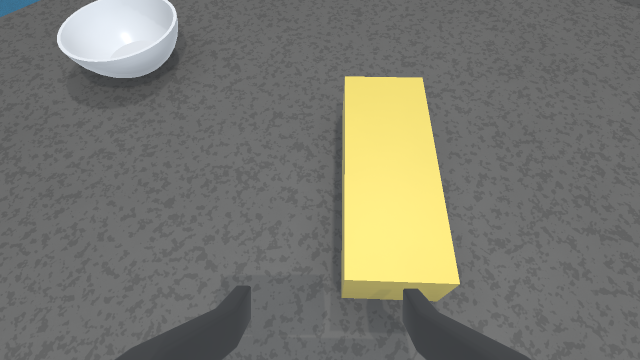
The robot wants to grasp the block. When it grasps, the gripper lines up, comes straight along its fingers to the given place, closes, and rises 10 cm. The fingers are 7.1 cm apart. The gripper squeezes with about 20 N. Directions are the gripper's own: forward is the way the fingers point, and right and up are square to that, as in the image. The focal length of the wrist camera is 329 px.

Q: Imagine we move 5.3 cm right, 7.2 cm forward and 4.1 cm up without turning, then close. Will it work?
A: No
